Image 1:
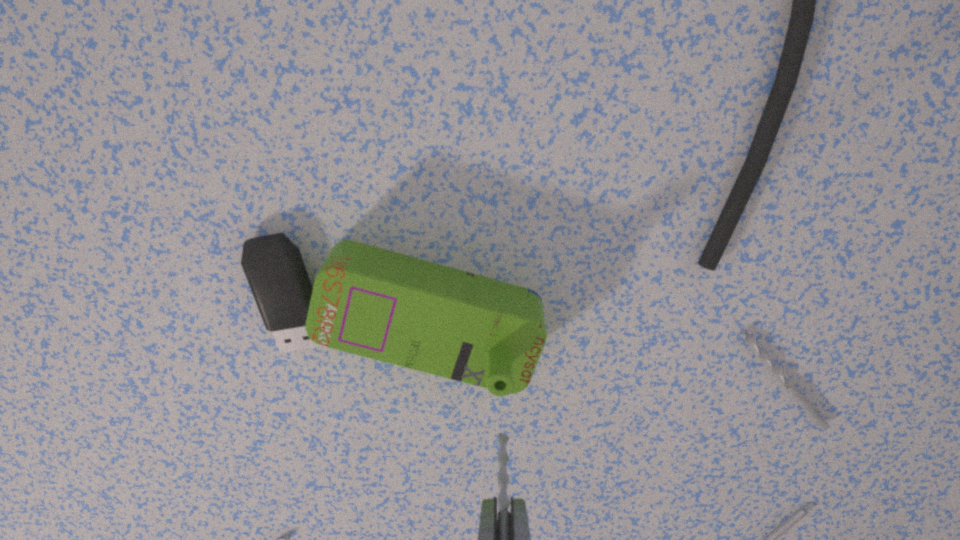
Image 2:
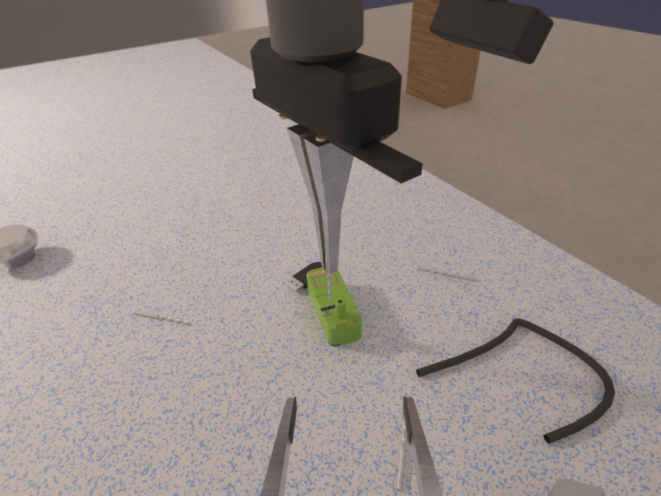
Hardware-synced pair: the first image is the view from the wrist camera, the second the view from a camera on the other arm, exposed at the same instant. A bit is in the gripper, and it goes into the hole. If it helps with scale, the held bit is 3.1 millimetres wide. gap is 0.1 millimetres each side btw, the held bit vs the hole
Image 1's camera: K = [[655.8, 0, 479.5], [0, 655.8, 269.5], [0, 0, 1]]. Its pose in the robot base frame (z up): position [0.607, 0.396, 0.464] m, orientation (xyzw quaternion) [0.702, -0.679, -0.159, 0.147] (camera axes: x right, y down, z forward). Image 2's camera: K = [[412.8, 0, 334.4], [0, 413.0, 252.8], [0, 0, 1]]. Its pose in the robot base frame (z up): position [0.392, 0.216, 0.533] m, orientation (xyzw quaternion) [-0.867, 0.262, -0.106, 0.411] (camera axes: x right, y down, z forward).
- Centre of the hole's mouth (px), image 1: (500, 386)
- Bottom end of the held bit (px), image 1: (503, 435)
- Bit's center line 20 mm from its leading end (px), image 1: (503, 489)
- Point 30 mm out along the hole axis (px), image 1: (501, 461)
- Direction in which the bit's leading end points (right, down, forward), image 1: [0.03, -0.42, 0.91]
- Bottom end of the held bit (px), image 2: (329, 298)
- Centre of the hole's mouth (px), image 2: (340, 301)
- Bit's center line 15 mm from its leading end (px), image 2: (329, 283)
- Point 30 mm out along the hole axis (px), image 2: (339, 270)
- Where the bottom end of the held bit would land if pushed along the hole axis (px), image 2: (330, 307)
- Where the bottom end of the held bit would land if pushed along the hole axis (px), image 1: (503, 414)
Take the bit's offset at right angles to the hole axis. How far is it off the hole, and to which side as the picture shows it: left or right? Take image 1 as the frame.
0.7 mm to the right
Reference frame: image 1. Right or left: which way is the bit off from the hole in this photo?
It's off to the right.
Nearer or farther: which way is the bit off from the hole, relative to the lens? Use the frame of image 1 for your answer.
Farther
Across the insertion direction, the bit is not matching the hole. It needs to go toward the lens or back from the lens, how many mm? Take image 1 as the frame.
Toward the lens, 9.4 mm.
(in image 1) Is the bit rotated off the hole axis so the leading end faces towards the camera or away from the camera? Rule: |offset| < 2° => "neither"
neither
